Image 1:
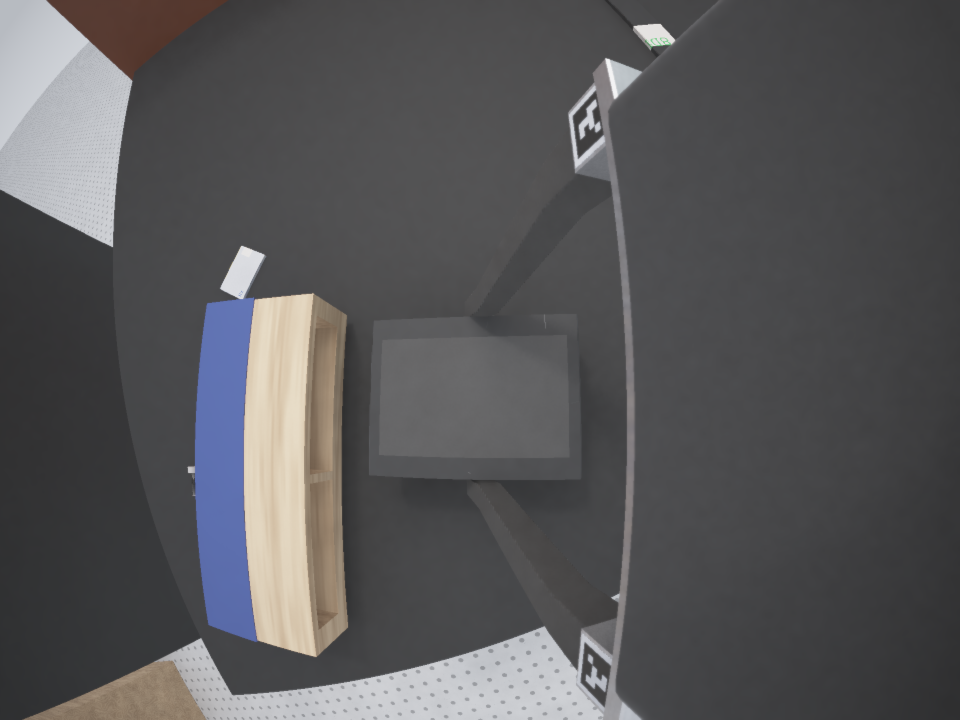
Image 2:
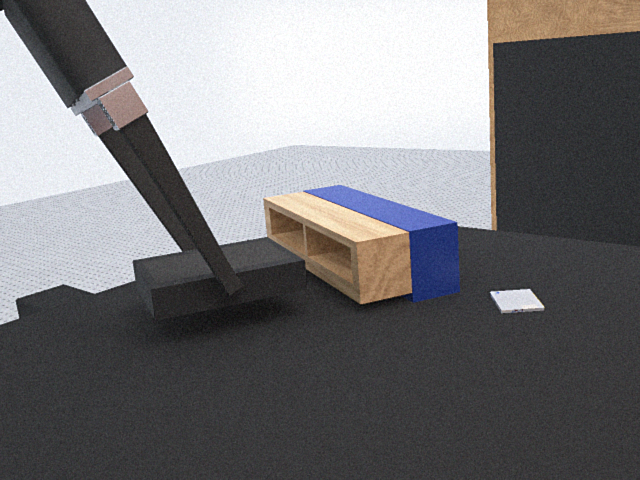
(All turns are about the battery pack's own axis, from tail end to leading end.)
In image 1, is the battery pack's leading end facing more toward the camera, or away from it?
away
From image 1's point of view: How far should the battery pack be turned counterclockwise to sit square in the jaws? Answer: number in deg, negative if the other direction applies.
6
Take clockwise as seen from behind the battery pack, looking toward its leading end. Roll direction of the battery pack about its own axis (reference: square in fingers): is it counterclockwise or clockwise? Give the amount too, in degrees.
clockwise, 6 degrees
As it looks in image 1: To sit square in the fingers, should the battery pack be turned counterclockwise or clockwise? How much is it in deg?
counterclockwise, 6 degrees
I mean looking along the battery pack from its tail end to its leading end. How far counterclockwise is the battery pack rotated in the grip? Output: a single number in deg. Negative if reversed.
-6
